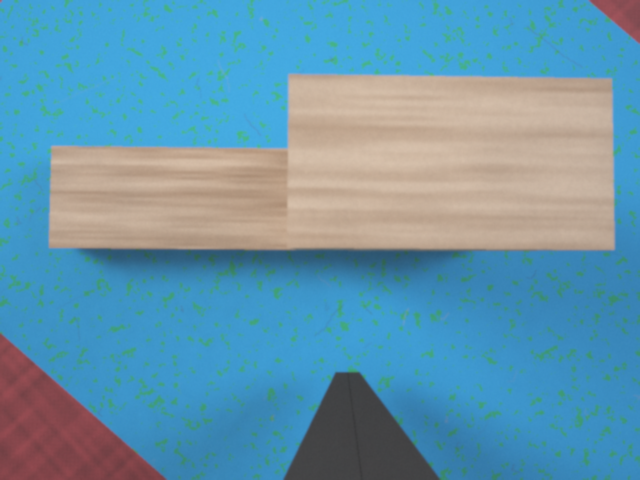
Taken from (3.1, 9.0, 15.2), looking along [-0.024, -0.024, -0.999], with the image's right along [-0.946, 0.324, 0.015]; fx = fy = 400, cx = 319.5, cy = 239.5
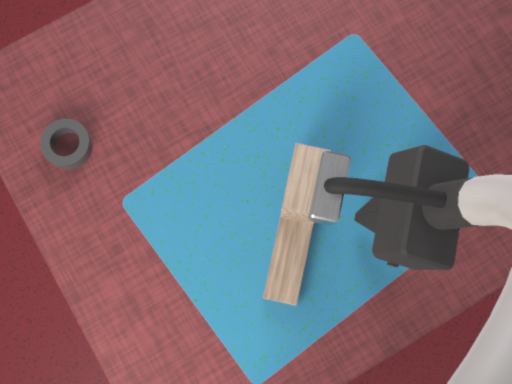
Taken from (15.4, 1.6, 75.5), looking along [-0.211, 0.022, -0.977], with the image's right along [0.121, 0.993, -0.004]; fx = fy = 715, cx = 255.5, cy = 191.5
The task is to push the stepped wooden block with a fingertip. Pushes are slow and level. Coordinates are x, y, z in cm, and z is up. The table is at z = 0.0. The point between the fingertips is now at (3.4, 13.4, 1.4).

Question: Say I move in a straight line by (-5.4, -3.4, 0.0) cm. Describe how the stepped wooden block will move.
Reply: It slides, and turns counterclockwise by about 5° (seen from above).

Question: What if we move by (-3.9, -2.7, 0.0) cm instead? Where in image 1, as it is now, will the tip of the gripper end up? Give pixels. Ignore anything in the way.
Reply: (426, 266)

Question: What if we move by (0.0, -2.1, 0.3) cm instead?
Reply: (326, 323)

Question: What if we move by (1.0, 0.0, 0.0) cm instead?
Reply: (319, 388)
